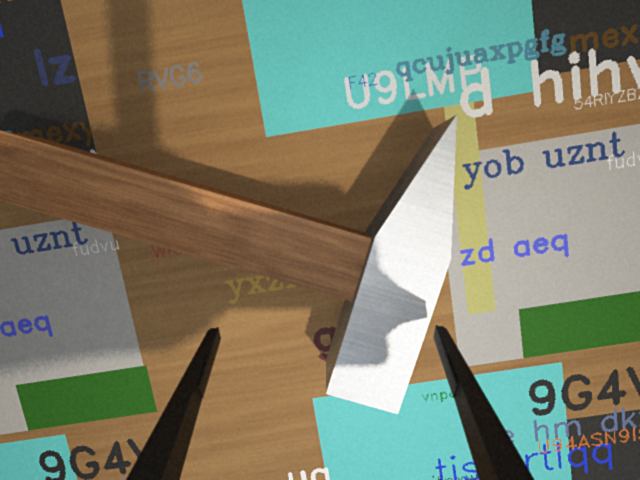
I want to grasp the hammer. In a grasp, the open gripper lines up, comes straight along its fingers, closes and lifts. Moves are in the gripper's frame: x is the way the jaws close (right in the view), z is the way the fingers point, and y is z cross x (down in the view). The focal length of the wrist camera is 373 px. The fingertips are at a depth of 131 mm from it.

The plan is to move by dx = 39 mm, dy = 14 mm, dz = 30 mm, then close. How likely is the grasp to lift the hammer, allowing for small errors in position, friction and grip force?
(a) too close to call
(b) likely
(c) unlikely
b

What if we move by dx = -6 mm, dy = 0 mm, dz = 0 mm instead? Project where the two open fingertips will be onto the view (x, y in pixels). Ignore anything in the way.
(204, 332) and (418, 331)
